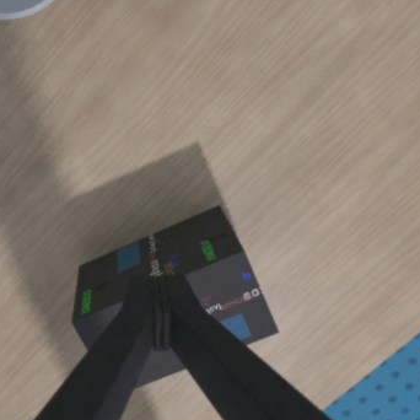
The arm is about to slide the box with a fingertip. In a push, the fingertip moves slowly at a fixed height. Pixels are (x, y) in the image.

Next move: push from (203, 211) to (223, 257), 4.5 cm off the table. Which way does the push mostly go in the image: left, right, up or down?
down

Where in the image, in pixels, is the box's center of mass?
(169, 295)

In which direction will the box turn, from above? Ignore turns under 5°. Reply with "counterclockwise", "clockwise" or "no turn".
clockwise
